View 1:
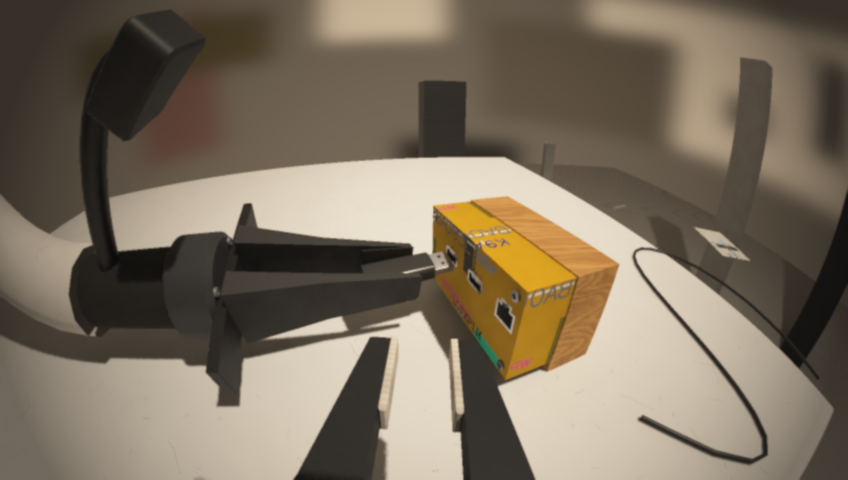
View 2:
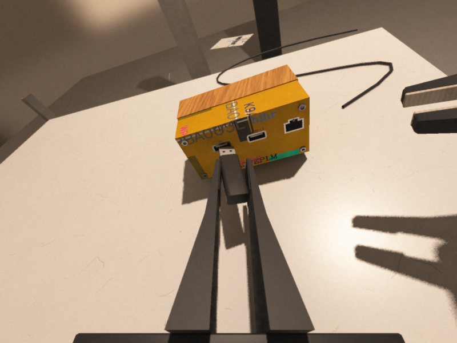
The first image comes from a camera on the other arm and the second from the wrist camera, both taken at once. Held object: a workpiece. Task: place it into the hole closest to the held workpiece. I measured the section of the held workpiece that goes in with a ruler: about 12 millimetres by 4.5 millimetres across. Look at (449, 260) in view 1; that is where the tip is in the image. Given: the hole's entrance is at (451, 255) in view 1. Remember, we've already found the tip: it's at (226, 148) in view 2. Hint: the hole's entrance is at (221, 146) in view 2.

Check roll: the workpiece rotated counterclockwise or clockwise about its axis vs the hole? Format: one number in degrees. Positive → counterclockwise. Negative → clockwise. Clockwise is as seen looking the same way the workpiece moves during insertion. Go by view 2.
-17
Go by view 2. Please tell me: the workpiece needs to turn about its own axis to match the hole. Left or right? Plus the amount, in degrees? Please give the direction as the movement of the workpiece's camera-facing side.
17° left
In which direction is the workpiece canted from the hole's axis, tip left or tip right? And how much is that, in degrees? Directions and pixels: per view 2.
4° left
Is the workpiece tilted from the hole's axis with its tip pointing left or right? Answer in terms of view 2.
Left
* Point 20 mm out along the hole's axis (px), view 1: (418, 261)
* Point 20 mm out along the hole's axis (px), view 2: (223, 164)
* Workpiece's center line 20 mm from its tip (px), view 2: (230, 166)
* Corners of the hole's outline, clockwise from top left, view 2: (213, 146), (228, 142), (230, 146), (215, 151)
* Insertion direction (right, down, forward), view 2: [-0.08, -0.74, 0.67]
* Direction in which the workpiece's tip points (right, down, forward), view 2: [-0.16, -0.71, 0.68]
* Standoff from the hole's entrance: 2.7 mm
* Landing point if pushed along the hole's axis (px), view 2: (225, 146)
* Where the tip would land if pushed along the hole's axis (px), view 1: (453, 259)
